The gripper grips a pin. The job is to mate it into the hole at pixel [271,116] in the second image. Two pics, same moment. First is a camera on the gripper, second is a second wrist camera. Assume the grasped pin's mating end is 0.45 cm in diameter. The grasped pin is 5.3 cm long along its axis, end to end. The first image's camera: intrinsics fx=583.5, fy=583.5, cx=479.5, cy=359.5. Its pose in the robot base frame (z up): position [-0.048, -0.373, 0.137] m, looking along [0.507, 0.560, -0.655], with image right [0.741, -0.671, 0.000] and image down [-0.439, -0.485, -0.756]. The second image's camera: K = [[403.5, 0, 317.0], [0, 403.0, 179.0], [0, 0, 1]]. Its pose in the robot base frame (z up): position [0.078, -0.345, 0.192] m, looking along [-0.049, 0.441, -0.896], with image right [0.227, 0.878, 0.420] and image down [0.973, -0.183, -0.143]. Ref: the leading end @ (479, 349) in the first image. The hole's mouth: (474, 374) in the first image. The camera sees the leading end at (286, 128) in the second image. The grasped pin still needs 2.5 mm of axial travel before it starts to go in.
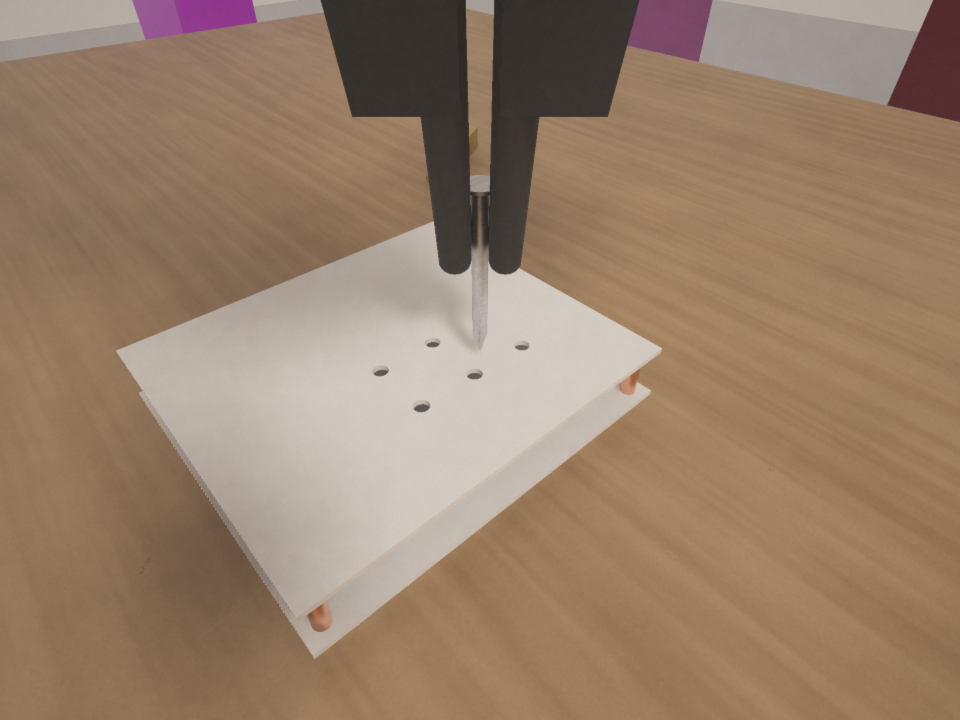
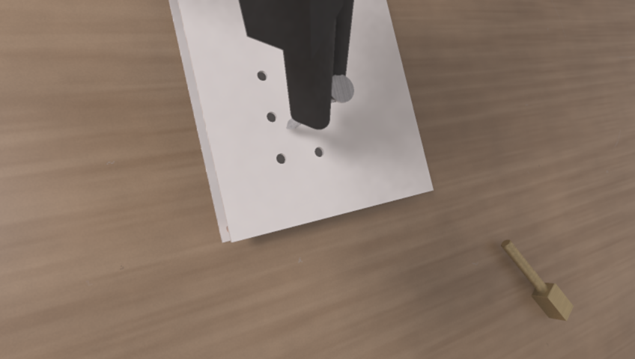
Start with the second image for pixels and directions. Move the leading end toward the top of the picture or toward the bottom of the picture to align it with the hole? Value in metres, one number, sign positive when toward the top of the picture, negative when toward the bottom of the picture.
+0.0052
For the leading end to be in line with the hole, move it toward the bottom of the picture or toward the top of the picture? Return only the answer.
Up
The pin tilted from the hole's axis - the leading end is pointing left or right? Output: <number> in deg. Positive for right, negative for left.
0.0
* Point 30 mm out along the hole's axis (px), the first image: (473, 289)
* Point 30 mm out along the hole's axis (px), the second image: (296, 95)
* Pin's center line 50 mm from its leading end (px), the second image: (337, 91)
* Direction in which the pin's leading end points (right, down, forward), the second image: [-0.42, 0.14, 0.90]
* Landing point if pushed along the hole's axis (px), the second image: (284, 129)
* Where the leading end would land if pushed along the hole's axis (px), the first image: (479, 356)
